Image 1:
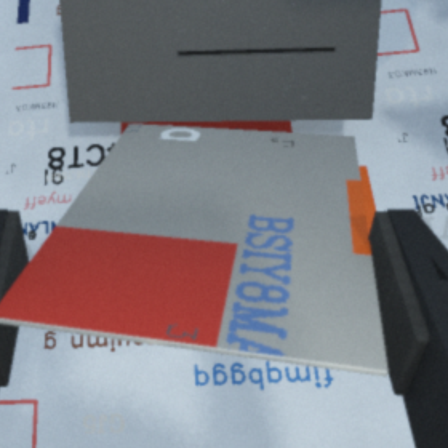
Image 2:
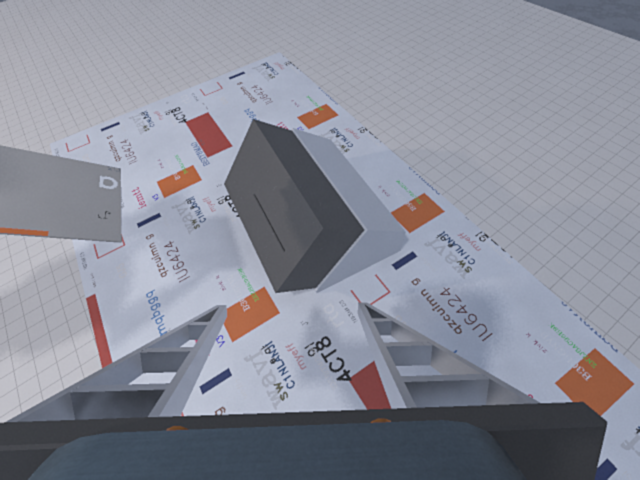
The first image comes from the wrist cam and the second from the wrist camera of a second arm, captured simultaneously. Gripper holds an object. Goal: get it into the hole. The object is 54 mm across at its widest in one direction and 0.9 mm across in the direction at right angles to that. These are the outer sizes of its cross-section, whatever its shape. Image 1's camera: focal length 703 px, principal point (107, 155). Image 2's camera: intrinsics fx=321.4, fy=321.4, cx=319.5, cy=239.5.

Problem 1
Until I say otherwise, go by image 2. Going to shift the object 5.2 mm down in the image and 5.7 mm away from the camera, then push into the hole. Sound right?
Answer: Not yet. That move goes the wrong way. Tilt the object's rear end 4 deg down in the image and 5 deg toward the camera, pivoting on its leading end. Shift the object 5.2 mm down in the image and 5.7 mm toward the camera. Then push it straight in.
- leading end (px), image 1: (237, 131)
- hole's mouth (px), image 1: (255, 51)
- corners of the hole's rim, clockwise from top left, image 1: (181, 52), (331, 48), (331, 51), (181, 55)
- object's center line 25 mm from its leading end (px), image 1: (225, 170)
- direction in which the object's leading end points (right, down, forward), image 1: [0.26, -0.37, 0.89]
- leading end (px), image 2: (121, 202)
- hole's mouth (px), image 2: (268, 221)
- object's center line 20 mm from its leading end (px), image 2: (71, 195)
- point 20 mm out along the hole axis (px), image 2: (241, 219)
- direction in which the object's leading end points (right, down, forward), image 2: [0.79, 0.09, 0.61]
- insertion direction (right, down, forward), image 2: [0.73, 0.01, 0.68]
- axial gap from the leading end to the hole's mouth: 85.3 mm
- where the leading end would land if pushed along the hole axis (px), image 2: (263, 213)
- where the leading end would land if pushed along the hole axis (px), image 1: (232, 52)
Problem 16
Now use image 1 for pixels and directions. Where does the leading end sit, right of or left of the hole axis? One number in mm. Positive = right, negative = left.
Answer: -7.7
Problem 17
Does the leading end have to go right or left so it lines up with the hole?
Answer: right
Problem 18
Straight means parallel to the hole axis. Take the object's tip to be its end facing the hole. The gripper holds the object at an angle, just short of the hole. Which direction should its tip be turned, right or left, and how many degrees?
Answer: Left, 7 degrees
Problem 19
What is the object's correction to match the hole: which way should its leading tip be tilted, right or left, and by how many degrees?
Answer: Left, 7 degrees
